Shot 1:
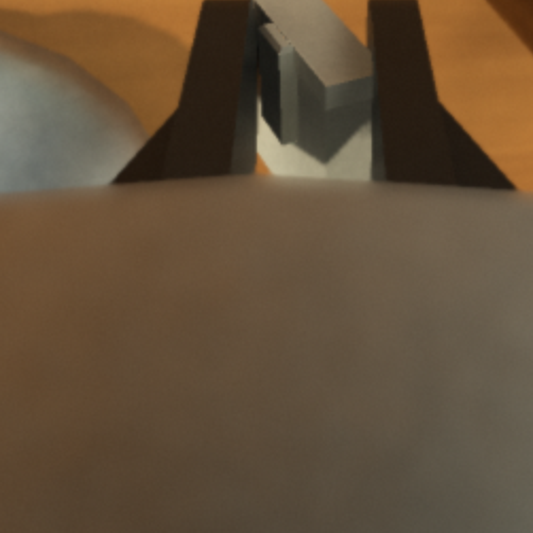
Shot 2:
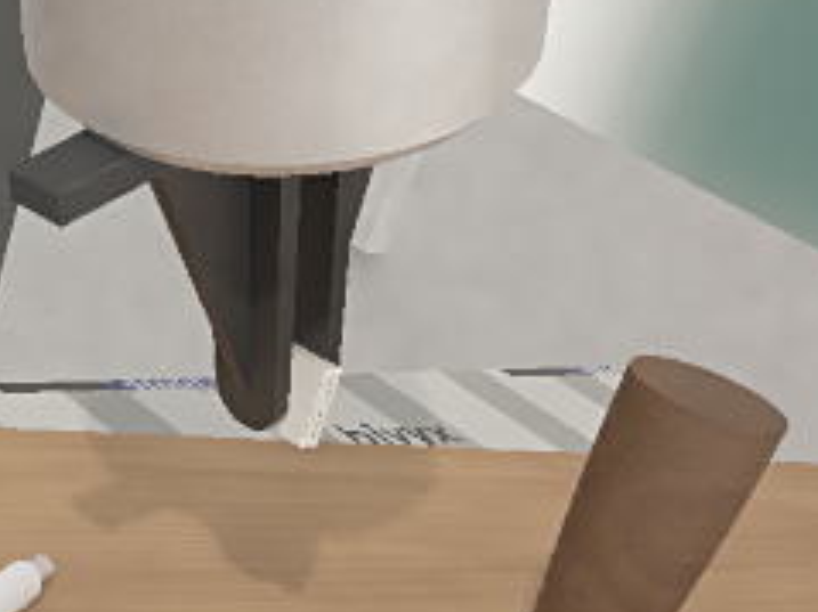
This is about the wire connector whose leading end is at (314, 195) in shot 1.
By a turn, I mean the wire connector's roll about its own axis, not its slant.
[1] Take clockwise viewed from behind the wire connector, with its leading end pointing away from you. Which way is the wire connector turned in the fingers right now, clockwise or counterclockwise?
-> counterclockwise
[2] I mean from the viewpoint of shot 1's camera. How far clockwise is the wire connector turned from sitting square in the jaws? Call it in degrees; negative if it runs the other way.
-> -24
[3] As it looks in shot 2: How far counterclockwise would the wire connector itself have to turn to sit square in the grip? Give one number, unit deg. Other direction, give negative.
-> +24
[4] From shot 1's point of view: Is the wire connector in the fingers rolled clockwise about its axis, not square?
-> no
